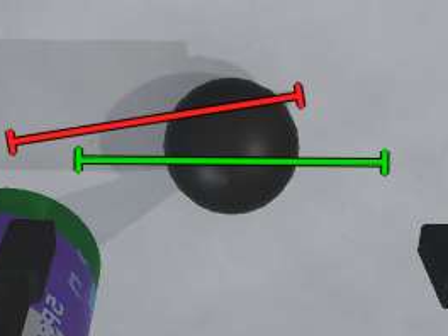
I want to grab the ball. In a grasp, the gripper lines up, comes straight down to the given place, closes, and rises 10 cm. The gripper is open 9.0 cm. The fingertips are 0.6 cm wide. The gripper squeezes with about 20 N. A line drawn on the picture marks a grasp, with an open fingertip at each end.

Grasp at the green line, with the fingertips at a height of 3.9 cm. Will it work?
No.
